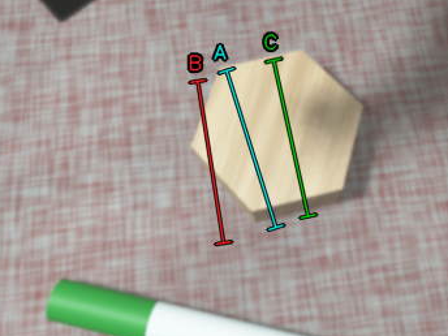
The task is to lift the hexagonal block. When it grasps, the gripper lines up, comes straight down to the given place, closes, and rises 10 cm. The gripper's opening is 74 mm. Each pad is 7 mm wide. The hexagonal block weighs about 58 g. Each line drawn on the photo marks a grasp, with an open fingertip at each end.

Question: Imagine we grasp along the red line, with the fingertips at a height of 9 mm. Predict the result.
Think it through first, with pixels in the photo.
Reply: Open fingertips: (197, 81) and (223, 243)
Way in: clear.
The fingers overlap it by 20 mm from their tips.
They meet a corner or a slope.
That's too steep for friction to hold.
Answer: It slips out as the fingers close.
